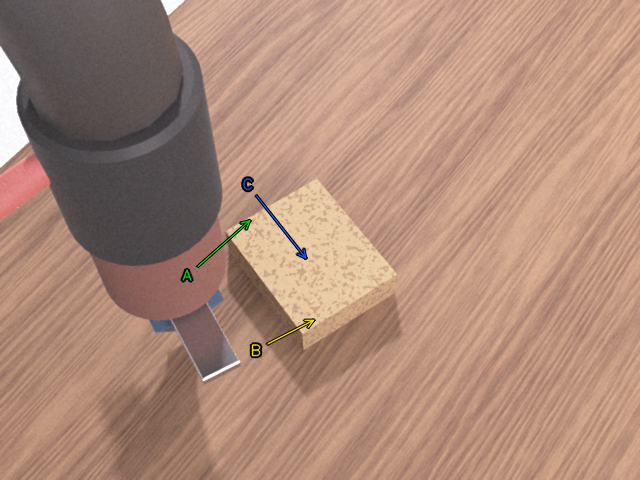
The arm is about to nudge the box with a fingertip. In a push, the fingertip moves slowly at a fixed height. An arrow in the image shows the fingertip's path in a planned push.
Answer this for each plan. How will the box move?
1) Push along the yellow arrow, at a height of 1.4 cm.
It slides, and turns counterclockwise by about 15° (seen from above).
